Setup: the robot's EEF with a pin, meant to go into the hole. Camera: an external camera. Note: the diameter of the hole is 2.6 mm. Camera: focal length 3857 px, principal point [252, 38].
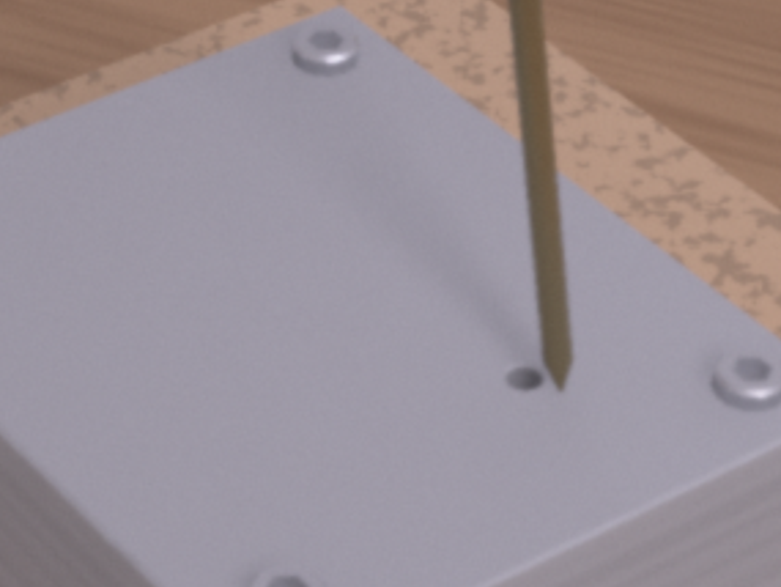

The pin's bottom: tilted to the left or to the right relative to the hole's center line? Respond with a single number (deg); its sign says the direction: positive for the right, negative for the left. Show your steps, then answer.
Bottom at [560, 390]
30 mm back along its center line: [530, 61]
If it were straight, that would be at [583, 19]
The difference has a component of 50.9 px to the left
At about 15.95 px/mm, that's 50.9 / 15.95 = 3.2 mm
Its back end leans asin(3.2 / 30) = 6° that way, so its bottom points to the right
Final answer: +6
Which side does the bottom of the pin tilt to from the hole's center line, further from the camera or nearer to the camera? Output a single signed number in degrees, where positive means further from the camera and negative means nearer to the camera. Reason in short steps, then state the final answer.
Bottom at [560, 390]
30 mm back along its center line: [530, 61]
If it were straight, that would be at [583, 19]
The difference has a component of 37.9 px nearer to the camera
At about 8.78 px/mm, that's 37.9 / 8.78 = 4.3 mm
Its back end leans asin(4.3 / 30) = 8° that way, so its bottom points further from the camera
Final answer: +8
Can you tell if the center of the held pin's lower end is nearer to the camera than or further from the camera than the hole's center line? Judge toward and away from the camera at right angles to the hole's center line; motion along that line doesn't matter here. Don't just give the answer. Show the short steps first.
Bottom at [560, 390], hole at [524, 376]
Gap along the axis ≈ 0.2 mm
Pushed straight in, it lands at [560, 393]
Its miss has a component of 14.4 px nearer to the camera
Scale that way ≈ 9.24 px/mm
Offset = 14.4 / 9.24 = 1.6 mm
Final answer: nearer
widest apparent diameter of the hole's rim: 38 px
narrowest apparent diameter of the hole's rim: 23 px
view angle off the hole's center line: 52 degrees
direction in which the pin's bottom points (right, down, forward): [0.12, 0.75, 0.66]
